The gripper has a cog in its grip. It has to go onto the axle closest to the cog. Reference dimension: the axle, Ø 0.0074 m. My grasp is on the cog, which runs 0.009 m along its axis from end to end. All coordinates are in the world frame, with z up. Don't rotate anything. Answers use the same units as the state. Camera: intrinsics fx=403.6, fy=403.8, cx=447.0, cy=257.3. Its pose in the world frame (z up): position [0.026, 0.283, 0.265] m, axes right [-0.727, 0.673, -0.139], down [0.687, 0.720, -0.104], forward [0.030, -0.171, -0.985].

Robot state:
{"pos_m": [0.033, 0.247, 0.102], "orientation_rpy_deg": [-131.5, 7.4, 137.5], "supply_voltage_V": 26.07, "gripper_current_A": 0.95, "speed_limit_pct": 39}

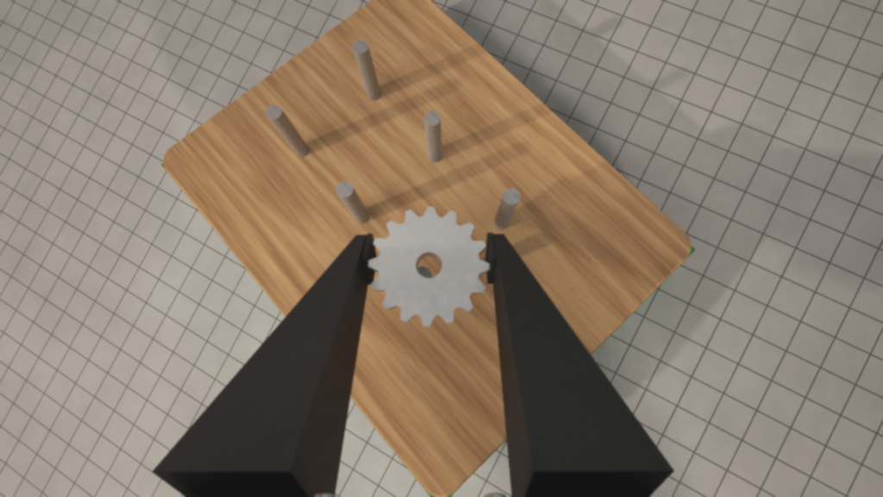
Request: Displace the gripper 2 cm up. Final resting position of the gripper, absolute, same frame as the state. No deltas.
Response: [0.033, 0.247, 0.122]

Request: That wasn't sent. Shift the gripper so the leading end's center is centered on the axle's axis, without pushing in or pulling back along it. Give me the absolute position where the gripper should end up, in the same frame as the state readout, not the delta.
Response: [0.037, 0.247, 0.103]
